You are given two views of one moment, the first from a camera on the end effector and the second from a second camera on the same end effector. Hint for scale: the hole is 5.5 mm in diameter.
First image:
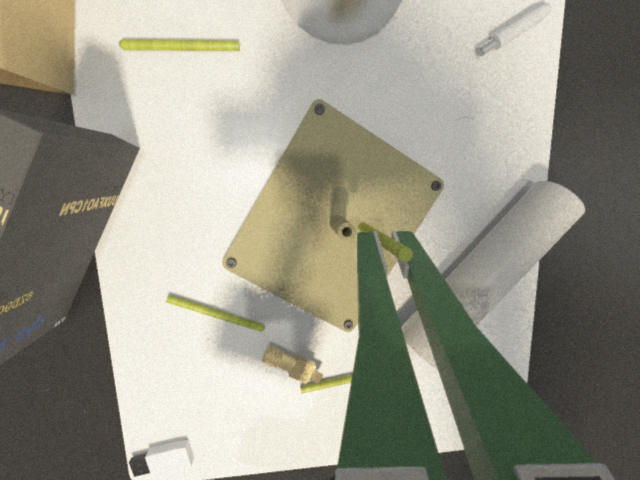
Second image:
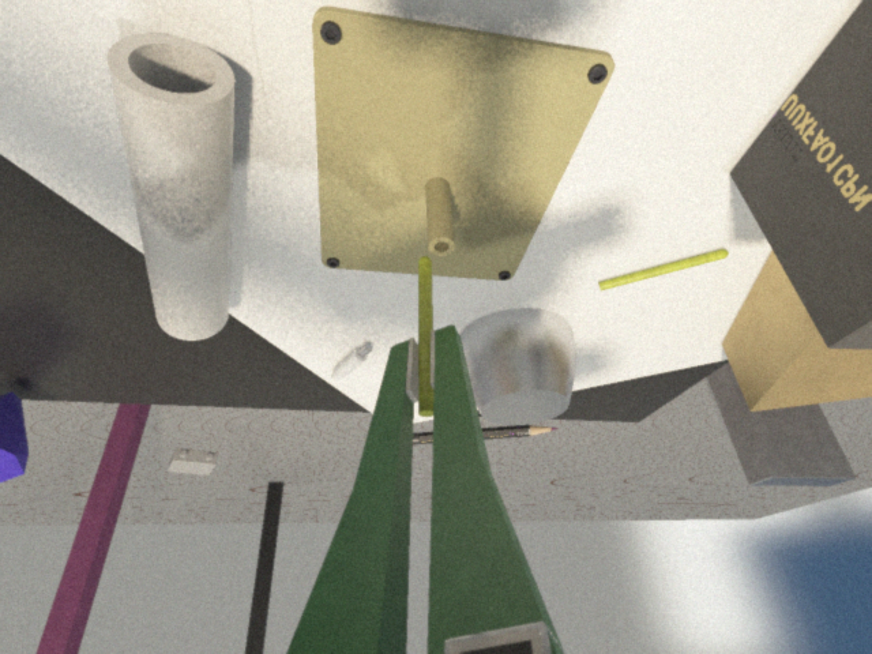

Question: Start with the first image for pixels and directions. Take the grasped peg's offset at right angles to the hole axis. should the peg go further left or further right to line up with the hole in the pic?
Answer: further left

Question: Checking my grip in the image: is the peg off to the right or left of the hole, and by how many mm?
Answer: Right, 7.8 mm

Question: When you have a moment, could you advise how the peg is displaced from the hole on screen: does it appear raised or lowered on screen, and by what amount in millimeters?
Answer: Raised, 2.8 mm

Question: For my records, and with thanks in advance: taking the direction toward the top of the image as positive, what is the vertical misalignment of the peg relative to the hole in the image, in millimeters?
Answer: +2.8 mm

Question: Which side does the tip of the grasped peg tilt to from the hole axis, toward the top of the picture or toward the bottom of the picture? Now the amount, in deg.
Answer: 0 deg
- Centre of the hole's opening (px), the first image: [347, 231]
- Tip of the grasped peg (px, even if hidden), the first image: [361, 226]
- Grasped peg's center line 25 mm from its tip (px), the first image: [375, 235]
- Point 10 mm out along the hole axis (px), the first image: [350, 235]
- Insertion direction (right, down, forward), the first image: [-0.11, -0.19, 0.98]
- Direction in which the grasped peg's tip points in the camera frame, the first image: [-0.13, -0.20, 0.97]
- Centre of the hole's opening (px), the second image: [441, 247]
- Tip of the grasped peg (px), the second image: [424, 257]
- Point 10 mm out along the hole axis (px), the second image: [443, 268]
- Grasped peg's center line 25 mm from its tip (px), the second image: [425, 312]
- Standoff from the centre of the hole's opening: 0.2 mm
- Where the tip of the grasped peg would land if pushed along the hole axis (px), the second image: [424, 257]
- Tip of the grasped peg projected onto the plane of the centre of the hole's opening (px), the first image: [361, 226]
